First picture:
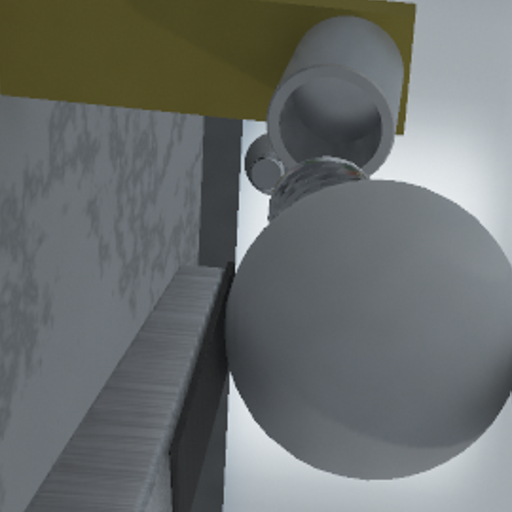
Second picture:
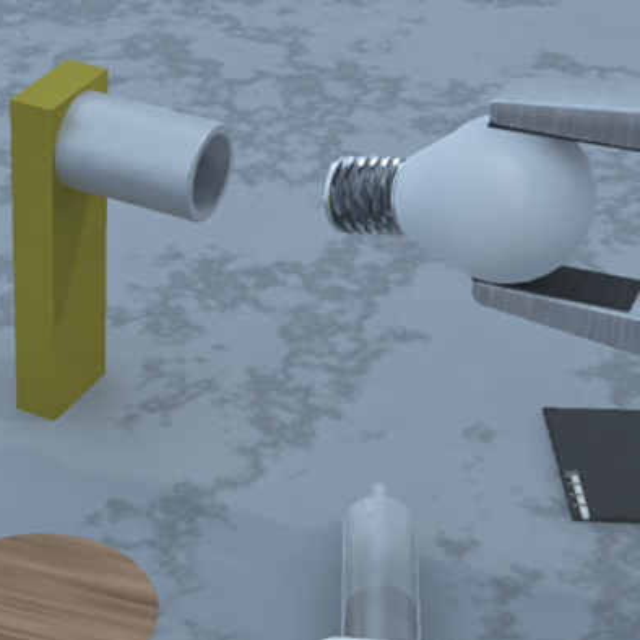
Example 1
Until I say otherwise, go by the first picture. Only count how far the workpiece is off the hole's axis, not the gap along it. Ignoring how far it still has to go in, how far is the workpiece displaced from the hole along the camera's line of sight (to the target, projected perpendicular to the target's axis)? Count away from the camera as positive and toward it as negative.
+0.9 mm
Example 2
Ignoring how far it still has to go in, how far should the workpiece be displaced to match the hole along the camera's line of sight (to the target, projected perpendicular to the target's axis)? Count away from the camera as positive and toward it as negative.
-0.9 mm
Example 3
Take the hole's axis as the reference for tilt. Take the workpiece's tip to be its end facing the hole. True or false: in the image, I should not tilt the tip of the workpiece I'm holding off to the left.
True
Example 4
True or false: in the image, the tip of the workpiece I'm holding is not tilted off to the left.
False
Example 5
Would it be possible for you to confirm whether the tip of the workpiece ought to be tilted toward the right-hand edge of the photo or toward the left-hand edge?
It ought to be tilted toward the right-hand edge.
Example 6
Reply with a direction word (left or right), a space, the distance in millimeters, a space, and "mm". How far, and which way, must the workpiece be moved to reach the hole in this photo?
left 2.5 mm
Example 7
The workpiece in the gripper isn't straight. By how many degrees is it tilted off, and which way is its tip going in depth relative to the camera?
6°, tip away from the camera
